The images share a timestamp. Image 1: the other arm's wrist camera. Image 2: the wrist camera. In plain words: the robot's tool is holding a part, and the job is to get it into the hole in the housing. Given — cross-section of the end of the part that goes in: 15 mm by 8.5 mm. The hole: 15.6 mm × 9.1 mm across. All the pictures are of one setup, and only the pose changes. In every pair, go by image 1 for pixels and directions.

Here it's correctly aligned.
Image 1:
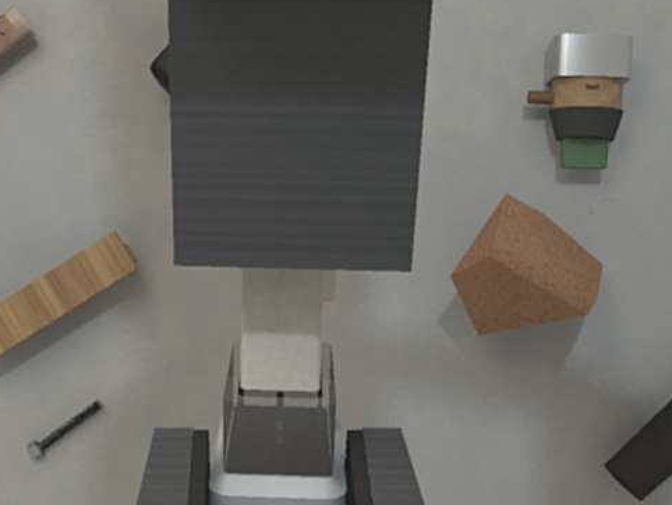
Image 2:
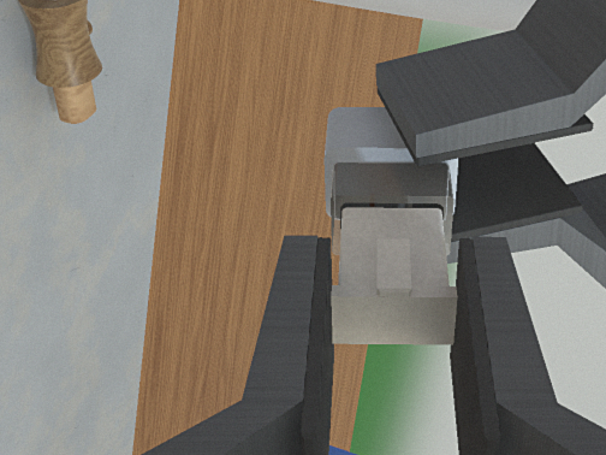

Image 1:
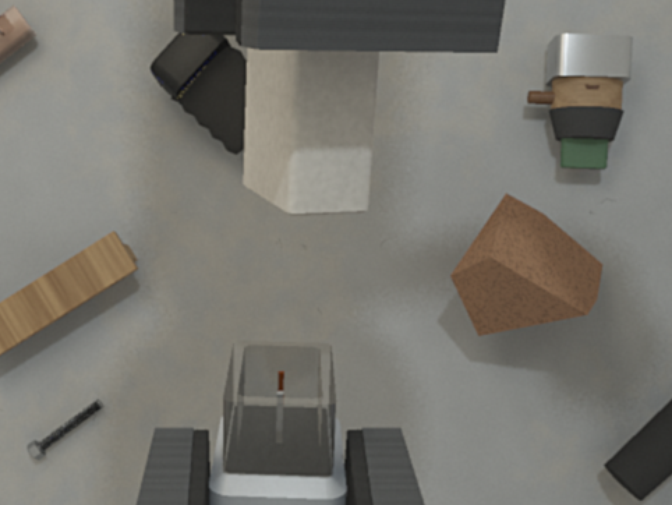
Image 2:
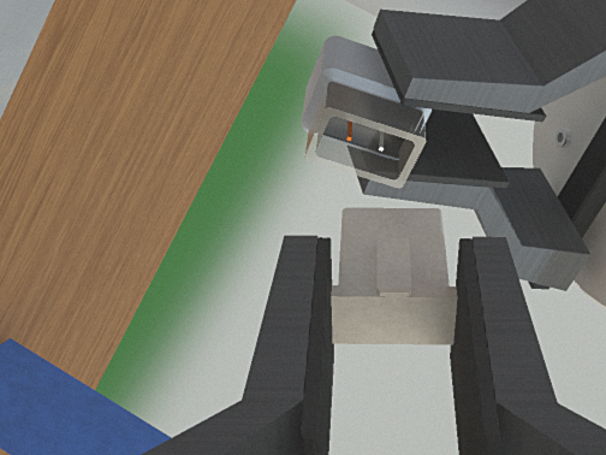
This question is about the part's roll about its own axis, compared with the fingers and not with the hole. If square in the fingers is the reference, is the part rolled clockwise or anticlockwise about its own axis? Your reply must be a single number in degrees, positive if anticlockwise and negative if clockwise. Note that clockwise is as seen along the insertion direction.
0

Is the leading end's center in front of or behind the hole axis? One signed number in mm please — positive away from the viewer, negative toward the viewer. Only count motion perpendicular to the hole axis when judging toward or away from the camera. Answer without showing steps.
-4.1

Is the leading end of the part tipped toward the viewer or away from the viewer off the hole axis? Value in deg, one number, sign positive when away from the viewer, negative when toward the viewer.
0
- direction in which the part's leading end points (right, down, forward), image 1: [-0.03, 0.95, 0.32]

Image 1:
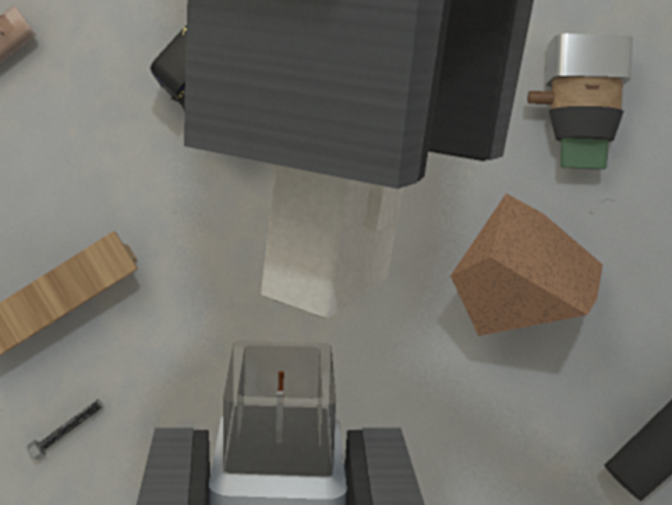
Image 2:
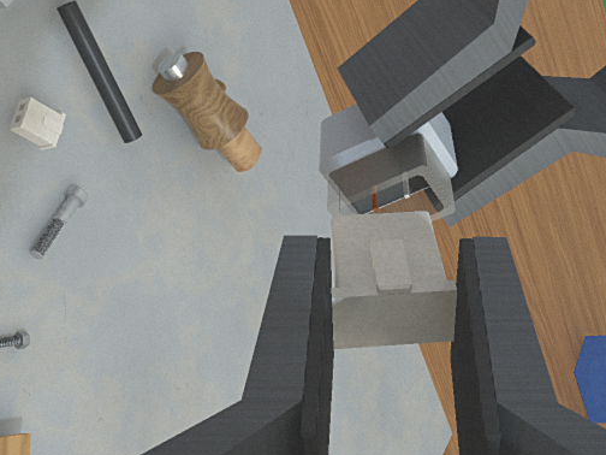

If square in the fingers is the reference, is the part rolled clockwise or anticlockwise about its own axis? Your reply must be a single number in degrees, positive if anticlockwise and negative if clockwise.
+1

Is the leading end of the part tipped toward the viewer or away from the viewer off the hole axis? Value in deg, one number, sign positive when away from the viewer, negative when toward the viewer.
+7
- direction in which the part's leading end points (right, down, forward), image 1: [-0.10, 0.89, 0.43]
